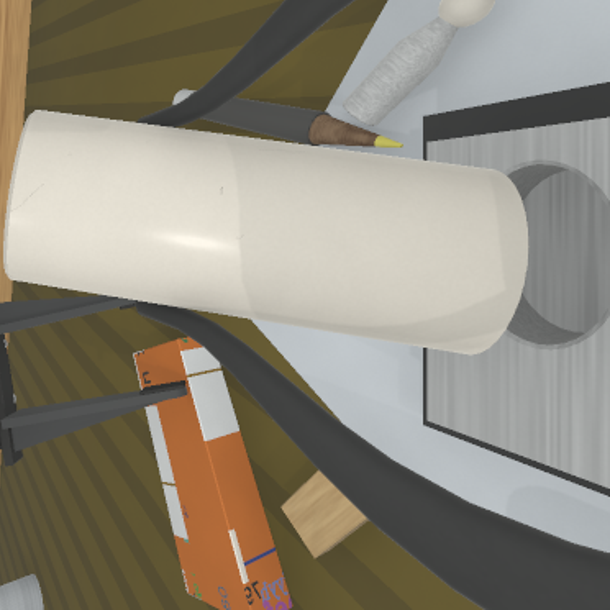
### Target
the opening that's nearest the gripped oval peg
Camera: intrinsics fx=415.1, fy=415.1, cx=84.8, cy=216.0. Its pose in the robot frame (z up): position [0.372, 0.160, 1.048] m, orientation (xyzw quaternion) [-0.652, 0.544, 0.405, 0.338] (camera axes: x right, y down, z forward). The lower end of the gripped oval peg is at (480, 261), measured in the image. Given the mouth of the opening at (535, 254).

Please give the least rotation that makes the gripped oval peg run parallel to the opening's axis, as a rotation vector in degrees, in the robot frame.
[32, -3, 0]

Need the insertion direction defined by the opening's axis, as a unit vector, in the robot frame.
[0.00, 0.00, -1.00]

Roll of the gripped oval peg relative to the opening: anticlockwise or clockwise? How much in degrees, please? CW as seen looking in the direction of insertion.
0 degrees

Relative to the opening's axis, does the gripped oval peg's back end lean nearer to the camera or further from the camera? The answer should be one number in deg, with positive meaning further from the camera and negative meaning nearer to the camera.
28

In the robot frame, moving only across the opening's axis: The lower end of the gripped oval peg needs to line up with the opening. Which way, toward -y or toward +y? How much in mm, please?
-y, 3.7 mm

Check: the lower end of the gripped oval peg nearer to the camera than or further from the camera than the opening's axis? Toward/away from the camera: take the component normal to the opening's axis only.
Further

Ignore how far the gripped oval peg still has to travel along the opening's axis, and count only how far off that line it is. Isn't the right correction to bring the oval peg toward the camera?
Yes

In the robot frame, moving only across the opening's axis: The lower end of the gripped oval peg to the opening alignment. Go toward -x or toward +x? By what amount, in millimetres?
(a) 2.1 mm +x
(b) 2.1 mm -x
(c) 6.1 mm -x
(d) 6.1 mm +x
a

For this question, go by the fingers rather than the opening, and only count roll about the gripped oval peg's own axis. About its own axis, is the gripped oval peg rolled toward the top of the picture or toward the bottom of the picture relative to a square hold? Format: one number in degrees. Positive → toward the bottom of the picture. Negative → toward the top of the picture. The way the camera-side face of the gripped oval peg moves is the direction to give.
-2

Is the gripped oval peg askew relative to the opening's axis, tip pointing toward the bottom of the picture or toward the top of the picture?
Down

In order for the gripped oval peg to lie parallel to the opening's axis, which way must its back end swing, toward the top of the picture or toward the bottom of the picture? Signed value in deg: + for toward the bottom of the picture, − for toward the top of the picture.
15

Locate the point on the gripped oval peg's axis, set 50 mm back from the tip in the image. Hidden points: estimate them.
(254, 228)

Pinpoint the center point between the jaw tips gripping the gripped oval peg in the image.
(141, 216)

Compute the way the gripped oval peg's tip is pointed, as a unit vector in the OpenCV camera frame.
[0.99, 0.15, -0.08]

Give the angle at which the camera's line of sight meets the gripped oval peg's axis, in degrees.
51 degrees

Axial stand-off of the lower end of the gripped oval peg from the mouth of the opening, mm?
16.6 mm

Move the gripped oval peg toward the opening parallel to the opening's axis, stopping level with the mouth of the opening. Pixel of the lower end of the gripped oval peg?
(512, 258)

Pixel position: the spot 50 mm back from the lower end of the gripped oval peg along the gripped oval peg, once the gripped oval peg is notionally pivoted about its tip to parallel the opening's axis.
(341, 275)
